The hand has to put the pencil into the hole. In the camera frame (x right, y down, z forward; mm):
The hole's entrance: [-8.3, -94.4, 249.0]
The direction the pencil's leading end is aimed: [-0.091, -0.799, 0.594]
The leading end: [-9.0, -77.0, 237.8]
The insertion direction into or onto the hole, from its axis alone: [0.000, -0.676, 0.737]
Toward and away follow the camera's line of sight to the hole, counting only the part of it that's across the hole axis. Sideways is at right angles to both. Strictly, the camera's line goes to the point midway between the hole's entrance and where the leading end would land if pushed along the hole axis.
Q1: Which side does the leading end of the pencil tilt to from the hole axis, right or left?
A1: Left
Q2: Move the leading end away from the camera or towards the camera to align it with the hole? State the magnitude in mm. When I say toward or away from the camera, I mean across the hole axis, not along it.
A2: 5 mm towards
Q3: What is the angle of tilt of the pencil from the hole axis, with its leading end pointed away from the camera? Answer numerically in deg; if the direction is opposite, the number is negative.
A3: -10
